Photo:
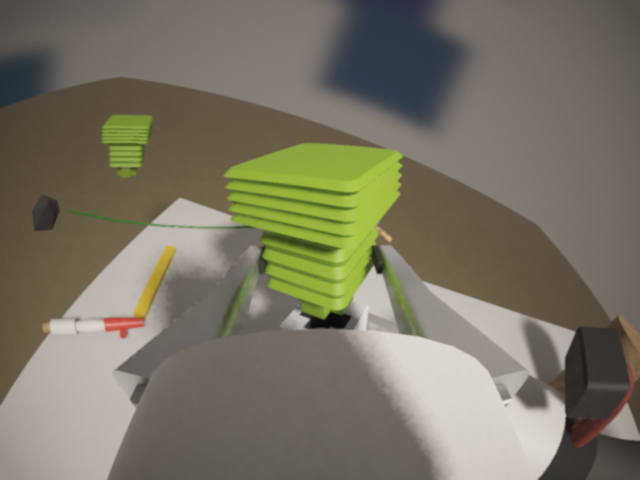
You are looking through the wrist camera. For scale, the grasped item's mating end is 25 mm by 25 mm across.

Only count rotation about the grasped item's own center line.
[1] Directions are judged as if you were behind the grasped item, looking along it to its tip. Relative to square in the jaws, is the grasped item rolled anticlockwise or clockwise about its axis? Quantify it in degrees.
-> 29° clockwise
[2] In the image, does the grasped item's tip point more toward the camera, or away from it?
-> Away
